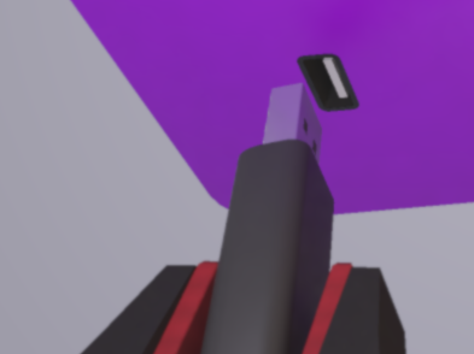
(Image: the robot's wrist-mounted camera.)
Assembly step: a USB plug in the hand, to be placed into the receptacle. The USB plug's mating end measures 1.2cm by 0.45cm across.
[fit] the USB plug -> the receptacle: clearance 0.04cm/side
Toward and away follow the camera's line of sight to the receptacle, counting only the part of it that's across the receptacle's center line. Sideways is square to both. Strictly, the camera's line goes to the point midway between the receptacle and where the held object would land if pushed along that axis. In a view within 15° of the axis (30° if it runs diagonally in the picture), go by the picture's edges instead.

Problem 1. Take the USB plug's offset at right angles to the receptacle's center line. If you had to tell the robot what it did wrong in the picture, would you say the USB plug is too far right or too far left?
I'd say it's too far left.

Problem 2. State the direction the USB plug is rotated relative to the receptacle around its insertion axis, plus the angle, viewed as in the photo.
clockwise, 3°

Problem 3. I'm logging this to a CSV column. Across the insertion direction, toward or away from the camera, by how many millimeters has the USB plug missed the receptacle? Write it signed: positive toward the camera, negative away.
3.2

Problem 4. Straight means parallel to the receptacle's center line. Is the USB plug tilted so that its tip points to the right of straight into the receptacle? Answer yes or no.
no

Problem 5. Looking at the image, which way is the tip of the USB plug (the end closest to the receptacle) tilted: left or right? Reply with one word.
left
